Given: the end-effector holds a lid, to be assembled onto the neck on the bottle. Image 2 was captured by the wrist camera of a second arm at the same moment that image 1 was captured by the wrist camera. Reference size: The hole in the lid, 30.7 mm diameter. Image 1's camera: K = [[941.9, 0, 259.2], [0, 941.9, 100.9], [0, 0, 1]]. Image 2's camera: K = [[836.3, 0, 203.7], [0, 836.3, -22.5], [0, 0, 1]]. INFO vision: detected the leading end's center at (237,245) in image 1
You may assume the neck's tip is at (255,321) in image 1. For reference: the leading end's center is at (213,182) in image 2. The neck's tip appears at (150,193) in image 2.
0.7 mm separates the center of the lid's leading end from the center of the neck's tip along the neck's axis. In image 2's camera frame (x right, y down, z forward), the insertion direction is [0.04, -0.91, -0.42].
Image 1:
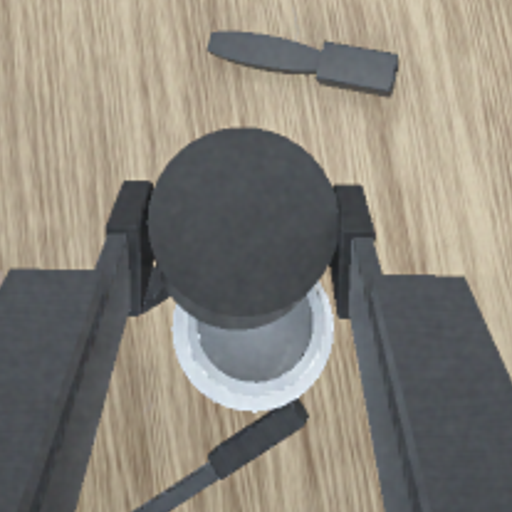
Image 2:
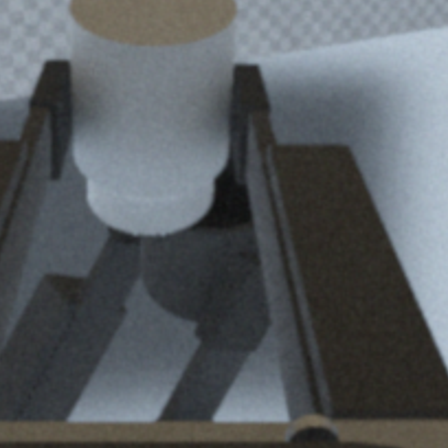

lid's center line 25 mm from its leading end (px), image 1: (243,221)
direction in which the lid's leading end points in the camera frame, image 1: [-0.06, 0.31, 0.95]
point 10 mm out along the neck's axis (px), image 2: (149,226)
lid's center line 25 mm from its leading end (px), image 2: (208,260)
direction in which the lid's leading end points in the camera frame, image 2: [0.04, -0.89, -0.45]
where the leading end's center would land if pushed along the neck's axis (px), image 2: (213,180)
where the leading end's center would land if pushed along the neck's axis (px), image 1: (237,246)
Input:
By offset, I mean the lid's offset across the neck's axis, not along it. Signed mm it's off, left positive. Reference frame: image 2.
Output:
-14.7 mm
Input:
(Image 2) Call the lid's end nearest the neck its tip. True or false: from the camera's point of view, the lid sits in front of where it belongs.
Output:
False
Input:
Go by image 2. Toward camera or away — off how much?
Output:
5.5 mm away from the camera.
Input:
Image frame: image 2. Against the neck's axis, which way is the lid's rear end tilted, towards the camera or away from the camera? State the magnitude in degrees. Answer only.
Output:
away, 2°
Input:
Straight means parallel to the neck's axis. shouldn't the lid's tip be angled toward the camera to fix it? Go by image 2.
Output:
no
